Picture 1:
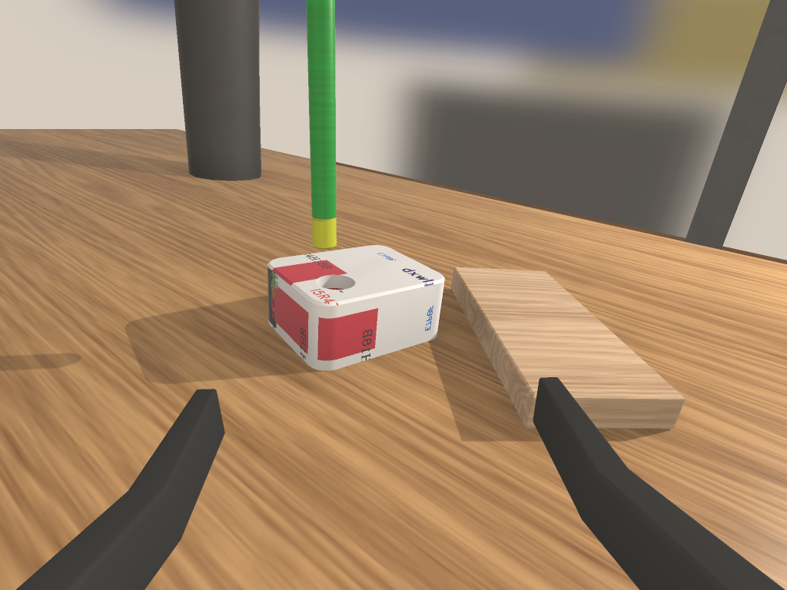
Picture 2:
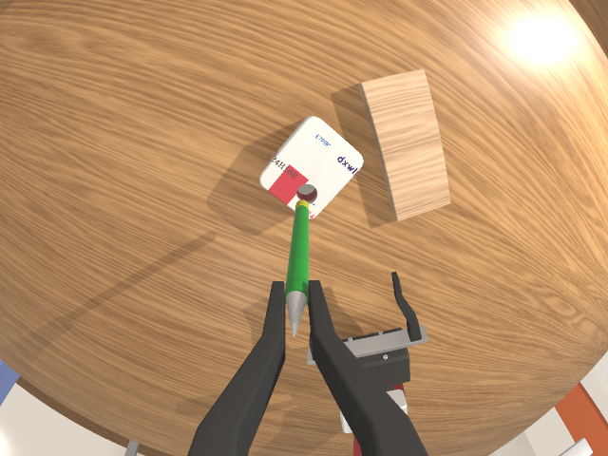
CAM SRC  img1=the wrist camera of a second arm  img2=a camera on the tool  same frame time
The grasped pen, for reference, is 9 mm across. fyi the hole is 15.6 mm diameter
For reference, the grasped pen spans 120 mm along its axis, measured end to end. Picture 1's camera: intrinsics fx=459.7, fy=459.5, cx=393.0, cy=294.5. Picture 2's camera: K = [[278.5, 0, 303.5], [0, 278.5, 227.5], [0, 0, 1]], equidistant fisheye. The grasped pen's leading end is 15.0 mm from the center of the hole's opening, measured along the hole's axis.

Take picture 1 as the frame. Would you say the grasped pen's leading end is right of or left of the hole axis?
Left

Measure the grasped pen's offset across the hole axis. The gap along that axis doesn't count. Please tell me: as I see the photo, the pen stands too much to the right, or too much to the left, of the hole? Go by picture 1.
Too much to the left

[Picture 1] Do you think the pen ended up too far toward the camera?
Yes

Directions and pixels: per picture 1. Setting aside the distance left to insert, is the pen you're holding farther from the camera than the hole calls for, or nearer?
Nearer

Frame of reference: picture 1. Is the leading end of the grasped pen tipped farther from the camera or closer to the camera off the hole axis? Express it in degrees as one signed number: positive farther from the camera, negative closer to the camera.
-1
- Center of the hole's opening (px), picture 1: (335, 281)
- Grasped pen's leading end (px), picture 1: (324, 247)
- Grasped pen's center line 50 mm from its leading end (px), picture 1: (322, 105)
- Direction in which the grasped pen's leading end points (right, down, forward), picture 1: [-0.04, 0.92, 0.39]
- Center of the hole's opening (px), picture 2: (307, 194)
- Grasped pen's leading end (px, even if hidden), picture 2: (302, 205)
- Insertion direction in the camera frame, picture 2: [-0.03, -0.41, 0.91]
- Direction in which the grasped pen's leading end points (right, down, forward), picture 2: [0.02, -0.41, 0.91]
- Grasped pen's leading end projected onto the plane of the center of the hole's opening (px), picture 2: (301, 198)
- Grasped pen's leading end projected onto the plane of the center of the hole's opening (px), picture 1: (323, 283)
